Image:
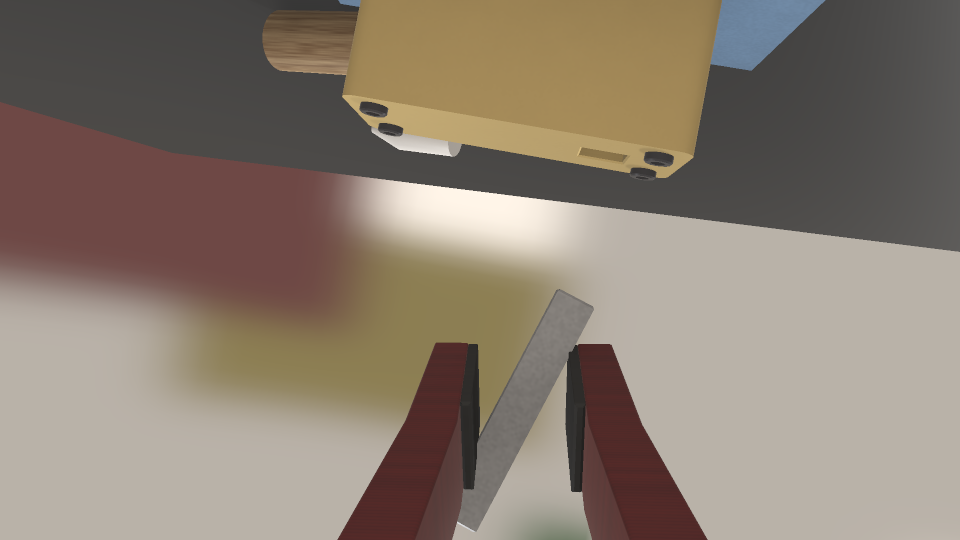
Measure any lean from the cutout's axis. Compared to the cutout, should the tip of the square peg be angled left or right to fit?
Left.
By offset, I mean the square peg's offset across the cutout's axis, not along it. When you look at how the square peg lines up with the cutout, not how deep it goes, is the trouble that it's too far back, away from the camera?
Yes
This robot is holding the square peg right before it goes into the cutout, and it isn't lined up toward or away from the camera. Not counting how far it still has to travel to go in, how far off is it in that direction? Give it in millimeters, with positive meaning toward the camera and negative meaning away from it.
-1.5 mm
